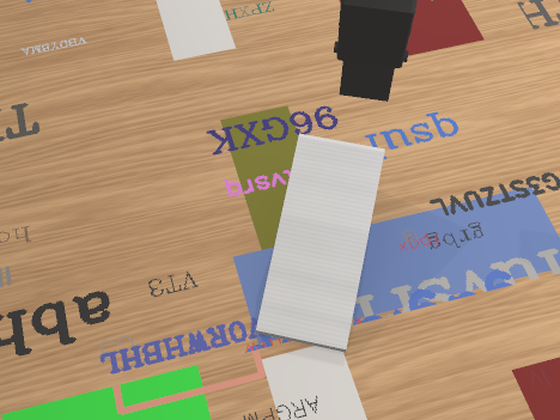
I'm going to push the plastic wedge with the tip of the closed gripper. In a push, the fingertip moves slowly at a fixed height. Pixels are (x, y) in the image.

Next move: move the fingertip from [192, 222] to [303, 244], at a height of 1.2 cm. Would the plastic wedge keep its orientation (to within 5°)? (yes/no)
no

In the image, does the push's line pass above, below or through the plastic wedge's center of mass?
Below it

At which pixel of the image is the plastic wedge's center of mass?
[326, 222]

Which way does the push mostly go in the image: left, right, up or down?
right
